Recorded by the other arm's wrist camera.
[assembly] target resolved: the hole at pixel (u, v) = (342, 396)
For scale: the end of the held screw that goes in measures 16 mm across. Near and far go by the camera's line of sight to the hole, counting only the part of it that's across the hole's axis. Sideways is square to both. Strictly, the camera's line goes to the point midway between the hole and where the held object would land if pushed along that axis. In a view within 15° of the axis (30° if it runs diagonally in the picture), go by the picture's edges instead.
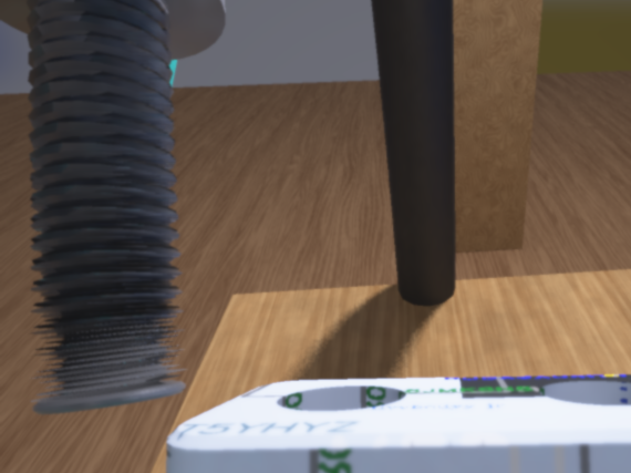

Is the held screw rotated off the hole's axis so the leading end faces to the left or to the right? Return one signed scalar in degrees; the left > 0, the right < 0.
-4
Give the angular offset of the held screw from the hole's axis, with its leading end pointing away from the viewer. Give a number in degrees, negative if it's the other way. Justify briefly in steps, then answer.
If it were straight, the held screw would be seen about 81° from end-on
It's seen about 86° from end-on
Its tail end leans 86 - 81 = 5° away from the viewer, so its leading end points toward the viewer
So: -5
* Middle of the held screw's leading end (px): [114, 401]
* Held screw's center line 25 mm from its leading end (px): [109, 202]
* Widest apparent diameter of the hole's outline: 130 px
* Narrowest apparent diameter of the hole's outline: 25 px
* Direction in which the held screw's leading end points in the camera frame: [0.11, 0.99, -0.13]
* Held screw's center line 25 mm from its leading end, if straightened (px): [120, 199]
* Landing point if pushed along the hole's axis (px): [114, 411]
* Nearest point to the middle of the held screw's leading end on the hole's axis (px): [342, 388]
